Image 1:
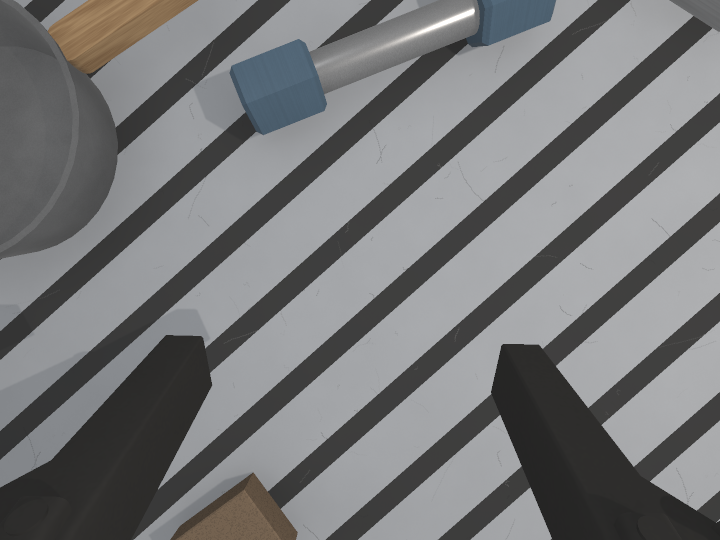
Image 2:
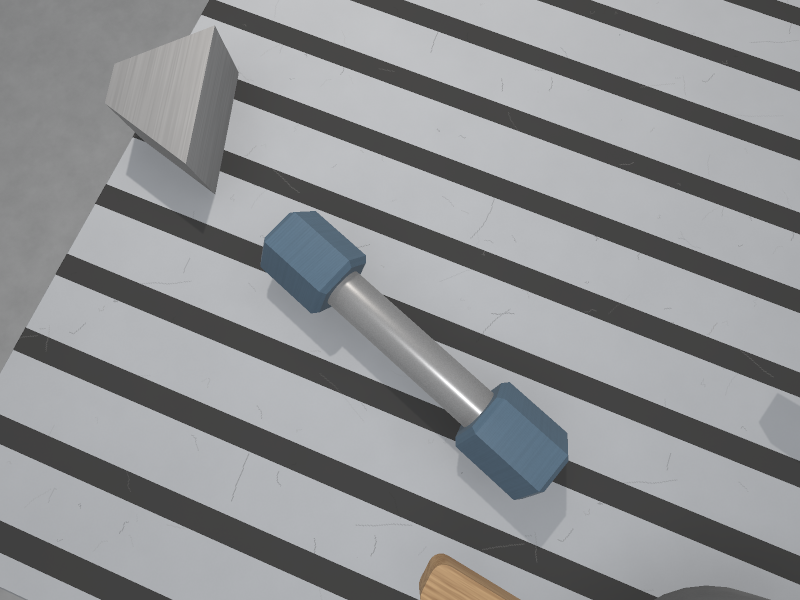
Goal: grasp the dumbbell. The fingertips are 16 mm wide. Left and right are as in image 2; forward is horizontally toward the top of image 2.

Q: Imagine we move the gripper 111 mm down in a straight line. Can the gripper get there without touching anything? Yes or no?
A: Yes
